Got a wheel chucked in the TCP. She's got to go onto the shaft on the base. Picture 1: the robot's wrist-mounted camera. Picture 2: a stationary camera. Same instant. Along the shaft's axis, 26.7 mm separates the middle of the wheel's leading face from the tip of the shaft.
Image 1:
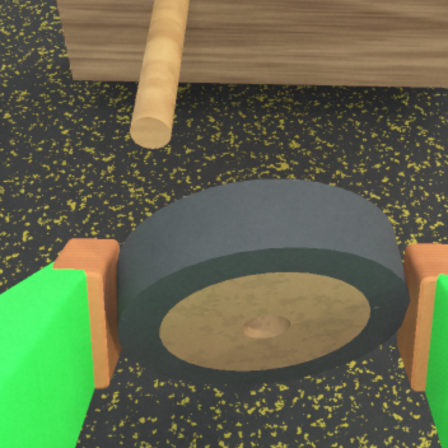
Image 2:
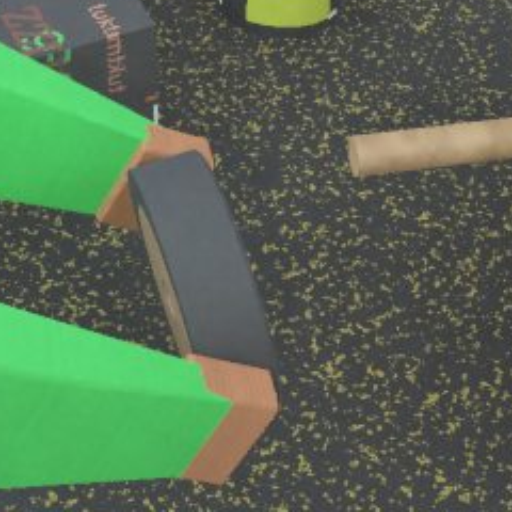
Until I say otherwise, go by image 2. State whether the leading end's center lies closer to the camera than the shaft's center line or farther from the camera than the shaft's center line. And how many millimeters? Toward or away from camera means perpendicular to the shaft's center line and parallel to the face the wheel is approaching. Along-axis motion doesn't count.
Closer, 10.4 mm

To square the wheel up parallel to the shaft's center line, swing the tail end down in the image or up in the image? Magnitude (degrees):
Up, 11°

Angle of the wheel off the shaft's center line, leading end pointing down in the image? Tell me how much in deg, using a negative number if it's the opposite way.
-11

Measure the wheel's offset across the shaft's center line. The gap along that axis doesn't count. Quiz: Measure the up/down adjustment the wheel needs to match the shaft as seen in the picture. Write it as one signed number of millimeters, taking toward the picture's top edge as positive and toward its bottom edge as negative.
+19.4 mm

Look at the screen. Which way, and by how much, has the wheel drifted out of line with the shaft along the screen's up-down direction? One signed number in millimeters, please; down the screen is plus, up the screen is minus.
+19.4 mm
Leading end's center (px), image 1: (258, 261)
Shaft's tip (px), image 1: (150, 133)
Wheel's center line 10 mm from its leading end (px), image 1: (264, 311)
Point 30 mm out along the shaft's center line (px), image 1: (131, 250)
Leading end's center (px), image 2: (237, 277)
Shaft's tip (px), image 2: (353, 156)
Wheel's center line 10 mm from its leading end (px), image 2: (184, 295)
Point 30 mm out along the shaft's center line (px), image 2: (199, 174)
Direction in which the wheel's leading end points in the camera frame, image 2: [0.94, -0.29, 0.18]
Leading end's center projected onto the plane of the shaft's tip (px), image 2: (379, 258)
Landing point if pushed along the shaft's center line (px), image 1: (260, 159)
